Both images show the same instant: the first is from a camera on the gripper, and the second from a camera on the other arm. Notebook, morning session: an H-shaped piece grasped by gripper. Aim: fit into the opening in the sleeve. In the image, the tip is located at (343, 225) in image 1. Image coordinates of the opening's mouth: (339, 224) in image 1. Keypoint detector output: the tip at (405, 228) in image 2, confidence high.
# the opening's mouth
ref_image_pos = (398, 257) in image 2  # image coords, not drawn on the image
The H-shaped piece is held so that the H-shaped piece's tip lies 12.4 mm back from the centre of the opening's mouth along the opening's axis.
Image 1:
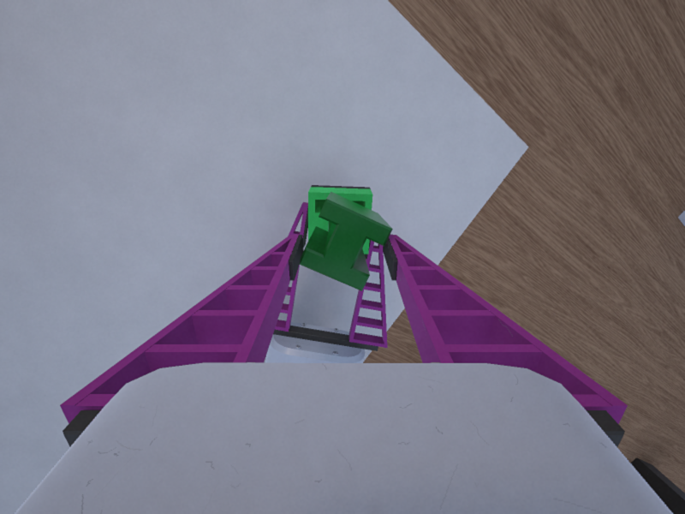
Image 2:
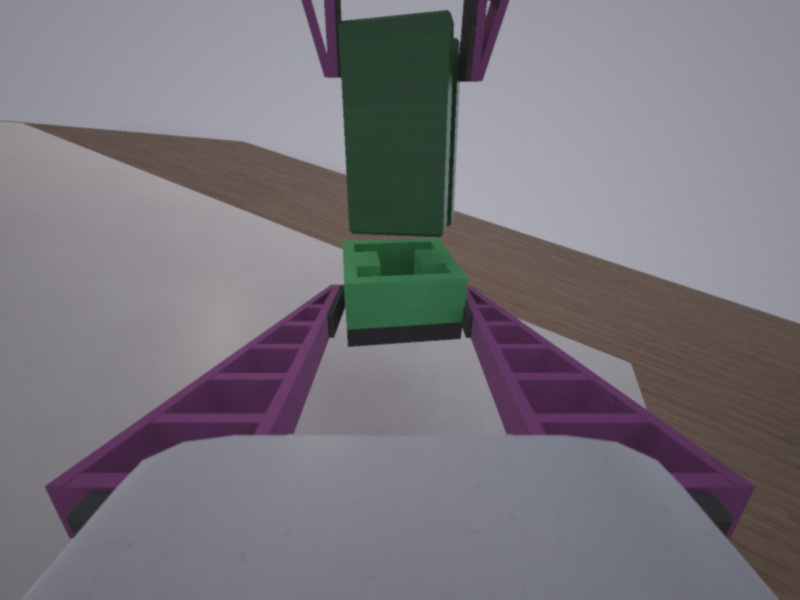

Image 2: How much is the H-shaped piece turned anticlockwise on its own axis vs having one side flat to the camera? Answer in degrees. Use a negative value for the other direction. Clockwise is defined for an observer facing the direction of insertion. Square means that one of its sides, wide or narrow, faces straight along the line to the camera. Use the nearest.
-13.0
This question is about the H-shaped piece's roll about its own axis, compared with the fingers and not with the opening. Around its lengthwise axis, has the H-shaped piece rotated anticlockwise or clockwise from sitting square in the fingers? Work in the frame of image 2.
Clockwise
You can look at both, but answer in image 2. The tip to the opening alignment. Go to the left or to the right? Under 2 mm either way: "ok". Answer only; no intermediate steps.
Left
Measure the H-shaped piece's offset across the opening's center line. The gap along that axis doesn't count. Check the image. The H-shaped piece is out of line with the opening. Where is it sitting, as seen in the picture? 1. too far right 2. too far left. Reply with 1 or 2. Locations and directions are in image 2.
1
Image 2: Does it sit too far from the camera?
Yes.
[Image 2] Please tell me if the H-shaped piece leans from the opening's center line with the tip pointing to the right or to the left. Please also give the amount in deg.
Right, 1.5°
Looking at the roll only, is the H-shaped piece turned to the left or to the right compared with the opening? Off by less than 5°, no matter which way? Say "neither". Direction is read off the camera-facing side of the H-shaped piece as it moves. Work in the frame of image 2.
Left
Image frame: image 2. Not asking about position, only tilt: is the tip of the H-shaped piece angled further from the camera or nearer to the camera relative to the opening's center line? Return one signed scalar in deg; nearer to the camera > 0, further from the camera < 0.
8.4
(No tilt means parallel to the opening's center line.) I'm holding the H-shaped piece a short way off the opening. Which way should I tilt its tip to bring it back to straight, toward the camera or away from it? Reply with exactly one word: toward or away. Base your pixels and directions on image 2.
away
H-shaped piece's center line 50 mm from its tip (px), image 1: (344, 238)
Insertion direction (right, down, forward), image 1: [0.00, -0.39, 0.92]
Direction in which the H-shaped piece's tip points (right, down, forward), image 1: [0.00, -0.25, 0.97]
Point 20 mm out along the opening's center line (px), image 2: (399, 213)
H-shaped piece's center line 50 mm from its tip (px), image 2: (405, 101)
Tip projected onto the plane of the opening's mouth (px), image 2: (404, 254)
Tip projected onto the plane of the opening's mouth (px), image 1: (343, 220)
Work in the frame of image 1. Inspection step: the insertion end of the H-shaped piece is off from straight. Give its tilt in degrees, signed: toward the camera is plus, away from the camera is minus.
-8.5°
